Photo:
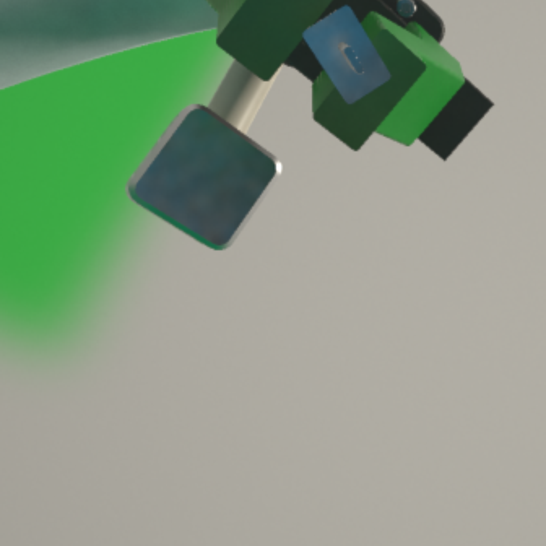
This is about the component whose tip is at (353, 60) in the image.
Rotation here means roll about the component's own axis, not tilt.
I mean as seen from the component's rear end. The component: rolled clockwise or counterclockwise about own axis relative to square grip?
Counterclockwise
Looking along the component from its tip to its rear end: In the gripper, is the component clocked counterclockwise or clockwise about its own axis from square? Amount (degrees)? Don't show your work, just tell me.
Clockwise, 19 deg
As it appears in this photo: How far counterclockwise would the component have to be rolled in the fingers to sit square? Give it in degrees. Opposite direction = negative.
19
